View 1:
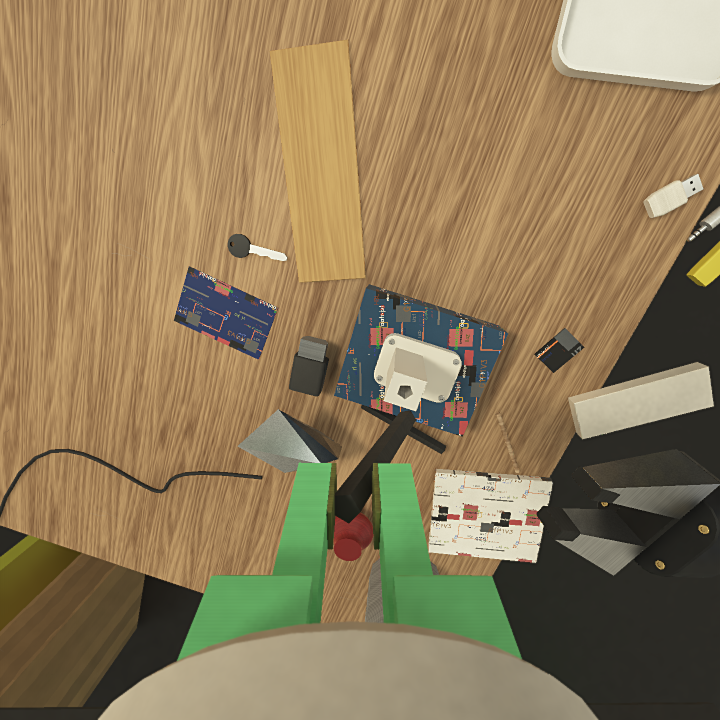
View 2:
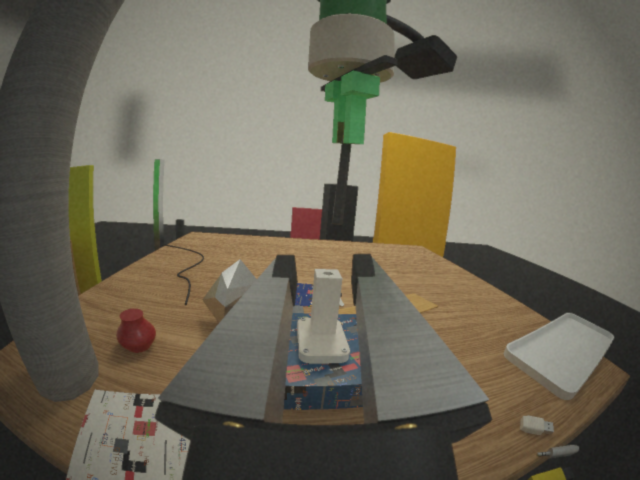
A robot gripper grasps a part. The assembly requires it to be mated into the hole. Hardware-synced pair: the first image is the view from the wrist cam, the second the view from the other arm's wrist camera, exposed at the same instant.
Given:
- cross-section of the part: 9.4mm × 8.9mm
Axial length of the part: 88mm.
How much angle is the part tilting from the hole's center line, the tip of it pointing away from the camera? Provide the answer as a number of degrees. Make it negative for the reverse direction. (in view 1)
9
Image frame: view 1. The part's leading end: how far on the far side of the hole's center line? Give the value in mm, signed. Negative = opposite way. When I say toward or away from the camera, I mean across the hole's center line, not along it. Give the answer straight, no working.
-4
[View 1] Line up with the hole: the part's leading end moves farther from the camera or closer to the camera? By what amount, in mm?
Farther, 4 mm
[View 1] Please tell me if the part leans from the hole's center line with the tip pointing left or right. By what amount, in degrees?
Right, 12 deg
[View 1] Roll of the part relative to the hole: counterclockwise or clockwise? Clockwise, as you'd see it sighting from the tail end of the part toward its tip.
Counterclockwise
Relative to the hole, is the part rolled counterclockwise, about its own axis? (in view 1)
Yes
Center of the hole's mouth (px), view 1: [405, 391]
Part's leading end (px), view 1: [407, 418]
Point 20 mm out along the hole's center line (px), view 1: [405, 405]
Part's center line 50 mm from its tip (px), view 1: [380, 456]
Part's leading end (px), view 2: [336, 223]
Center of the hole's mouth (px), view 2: [328, 273]
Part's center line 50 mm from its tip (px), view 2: [343, 167]
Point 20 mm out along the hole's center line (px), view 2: [330, 251]
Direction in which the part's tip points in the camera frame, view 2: [-0.13, 0.99, -0.05]
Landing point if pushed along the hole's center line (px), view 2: [332, 273]
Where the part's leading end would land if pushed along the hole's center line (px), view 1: [406, 386]
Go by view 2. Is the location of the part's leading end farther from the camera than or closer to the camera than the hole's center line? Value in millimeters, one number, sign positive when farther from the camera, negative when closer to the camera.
1
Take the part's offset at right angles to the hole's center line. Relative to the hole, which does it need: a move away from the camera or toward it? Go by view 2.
toward
